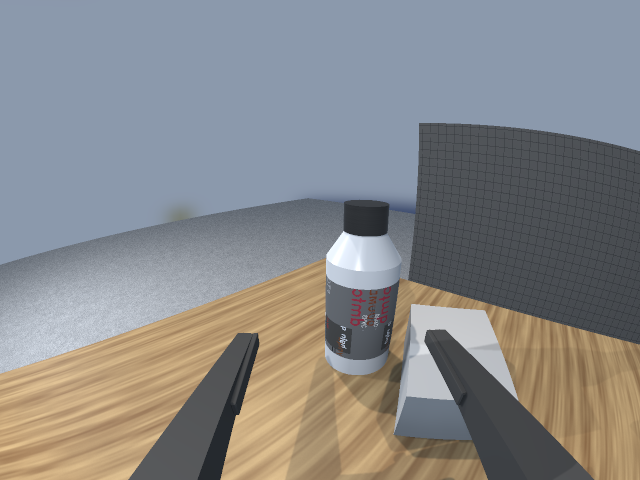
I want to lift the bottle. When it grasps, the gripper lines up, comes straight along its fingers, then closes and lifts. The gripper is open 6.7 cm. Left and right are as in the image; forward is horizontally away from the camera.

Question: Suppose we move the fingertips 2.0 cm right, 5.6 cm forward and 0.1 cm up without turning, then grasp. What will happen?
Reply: A finger catches its edge, and pushes it aside.

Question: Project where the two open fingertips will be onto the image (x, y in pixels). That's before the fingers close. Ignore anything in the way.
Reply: (313, 278) and (424, 277)

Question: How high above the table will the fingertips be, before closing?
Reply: 7.5 cm

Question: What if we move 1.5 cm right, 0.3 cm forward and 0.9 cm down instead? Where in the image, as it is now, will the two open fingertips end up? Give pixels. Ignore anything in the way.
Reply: (298, 352) and (449, 344)

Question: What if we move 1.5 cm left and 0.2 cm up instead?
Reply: (222, 332) and (390, 334)

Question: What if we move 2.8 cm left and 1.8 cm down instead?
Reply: (203, 364) and (354, 371)

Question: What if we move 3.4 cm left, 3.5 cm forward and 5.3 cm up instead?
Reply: (198, 194) and (341, 191)
